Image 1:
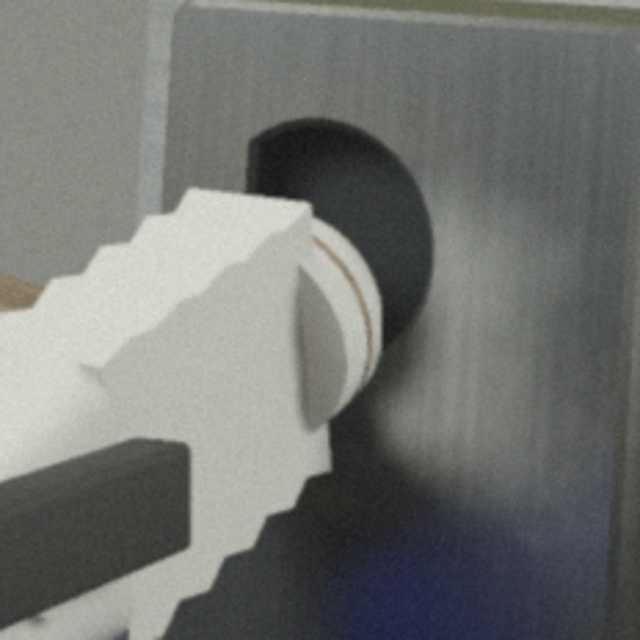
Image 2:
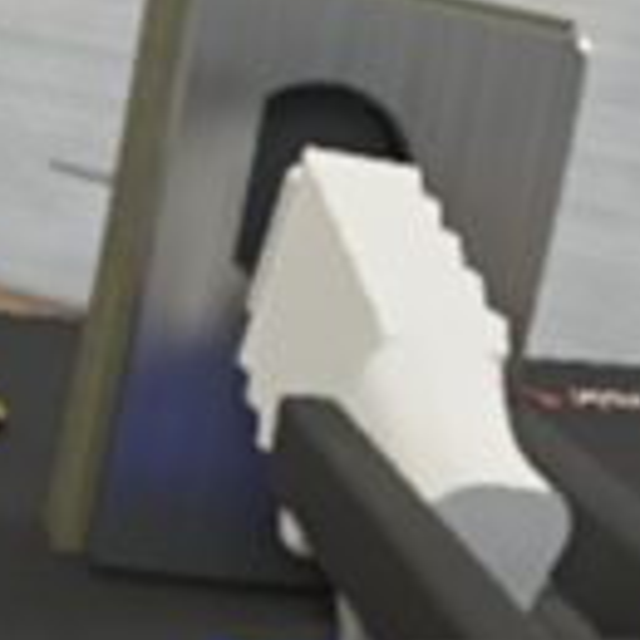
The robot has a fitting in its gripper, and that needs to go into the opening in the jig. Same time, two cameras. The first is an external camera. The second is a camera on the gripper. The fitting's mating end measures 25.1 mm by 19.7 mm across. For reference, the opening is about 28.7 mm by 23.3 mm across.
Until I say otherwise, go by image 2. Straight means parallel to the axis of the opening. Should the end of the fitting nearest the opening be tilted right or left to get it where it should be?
left
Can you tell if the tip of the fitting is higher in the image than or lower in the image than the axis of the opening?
Lower
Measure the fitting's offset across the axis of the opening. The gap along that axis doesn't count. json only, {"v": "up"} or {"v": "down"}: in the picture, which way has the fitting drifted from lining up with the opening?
{"v": "down"}
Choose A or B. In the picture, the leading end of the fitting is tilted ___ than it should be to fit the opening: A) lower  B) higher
B
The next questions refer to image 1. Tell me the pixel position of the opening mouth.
x=315, y=247
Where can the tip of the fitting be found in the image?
x=297, y=299
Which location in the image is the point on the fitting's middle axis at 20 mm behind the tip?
x=209, y=371
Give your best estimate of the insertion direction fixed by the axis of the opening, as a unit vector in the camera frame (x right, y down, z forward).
[0.45, 0.03, 0.89]
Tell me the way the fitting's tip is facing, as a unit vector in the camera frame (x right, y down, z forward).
[0.47, -0.26, 0.84]
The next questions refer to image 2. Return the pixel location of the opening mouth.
x=315, y=190
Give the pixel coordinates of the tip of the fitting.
x=314, y=236
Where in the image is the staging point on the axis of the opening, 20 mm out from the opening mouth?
x=362, y=220
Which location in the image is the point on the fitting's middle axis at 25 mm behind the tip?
x=353, y=336
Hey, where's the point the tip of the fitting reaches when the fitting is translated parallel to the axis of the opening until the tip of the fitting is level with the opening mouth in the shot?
x=306, y=230
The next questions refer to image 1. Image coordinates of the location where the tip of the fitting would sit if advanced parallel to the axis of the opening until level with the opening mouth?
x=311, y=295
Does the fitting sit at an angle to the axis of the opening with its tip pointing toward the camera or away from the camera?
Toward
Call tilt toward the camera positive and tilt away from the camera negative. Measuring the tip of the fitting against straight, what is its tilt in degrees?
+6°
